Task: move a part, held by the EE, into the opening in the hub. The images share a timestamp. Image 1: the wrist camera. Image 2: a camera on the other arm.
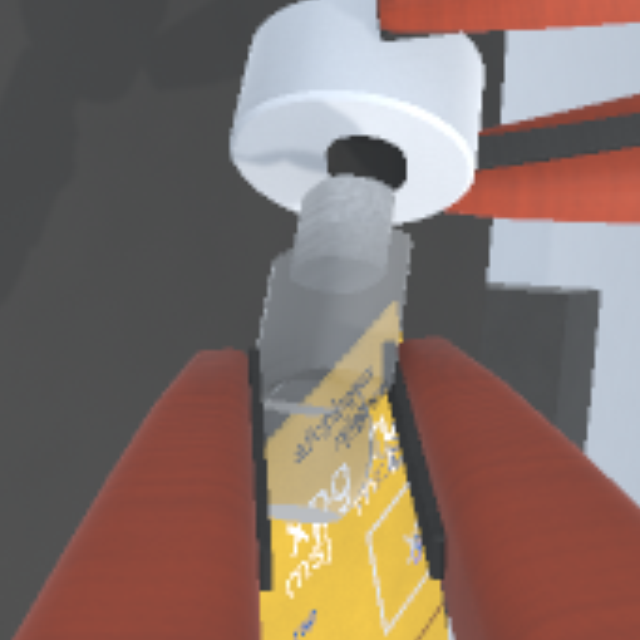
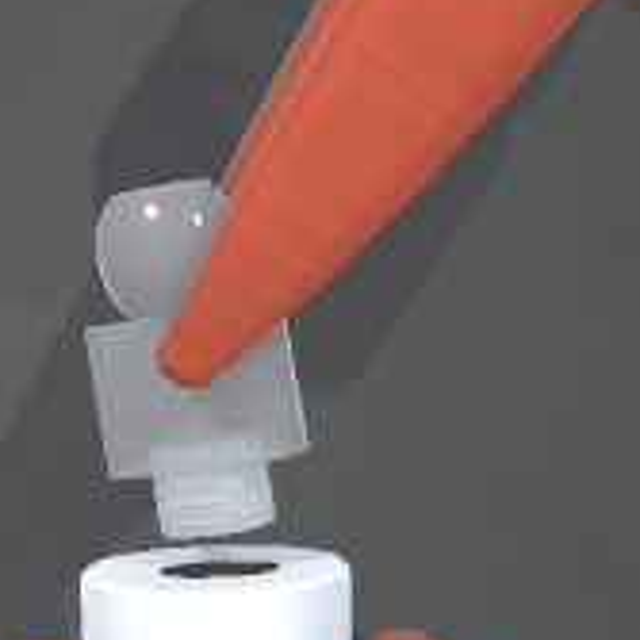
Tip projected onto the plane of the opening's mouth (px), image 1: (354, 164)

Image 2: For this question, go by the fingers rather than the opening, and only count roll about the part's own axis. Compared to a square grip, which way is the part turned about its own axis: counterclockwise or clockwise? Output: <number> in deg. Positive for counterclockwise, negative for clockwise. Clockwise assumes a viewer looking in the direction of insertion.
-22.9
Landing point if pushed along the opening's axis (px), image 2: (220, 566)
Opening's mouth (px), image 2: (220, 569)
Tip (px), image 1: (348, 195)
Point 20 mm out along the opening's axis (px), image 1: (344, 301)

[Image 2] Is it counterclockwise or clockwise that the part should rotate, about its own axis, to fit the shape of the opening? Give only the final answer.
Counterclockwise
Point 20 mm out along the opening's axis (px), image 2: (215, 404)

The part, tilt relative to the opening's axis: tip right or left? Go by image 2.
Right

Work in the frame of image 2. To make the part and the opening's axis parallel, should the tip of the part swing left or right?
Left

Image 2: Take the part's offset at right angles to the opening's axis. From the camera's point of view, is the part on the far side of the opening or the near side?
The far side

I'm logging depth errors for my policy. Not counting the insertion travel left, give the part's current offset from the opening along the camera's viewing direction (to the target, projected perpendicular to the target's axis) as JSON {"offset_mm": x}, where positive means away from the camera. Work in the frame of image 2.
{"offset_mm": 1.6}
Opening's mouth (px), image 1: (366, 165)
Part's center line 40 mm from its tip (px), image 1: (299, 499)
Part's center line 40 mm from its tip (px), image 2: (161, 203)
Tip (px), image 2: (219, 527)

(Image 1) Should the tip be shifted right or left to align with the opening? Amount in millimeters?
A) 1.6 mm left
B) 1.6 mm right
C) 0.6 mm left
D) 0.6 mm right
B

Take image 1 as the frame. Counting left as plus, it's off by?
1.6 mm
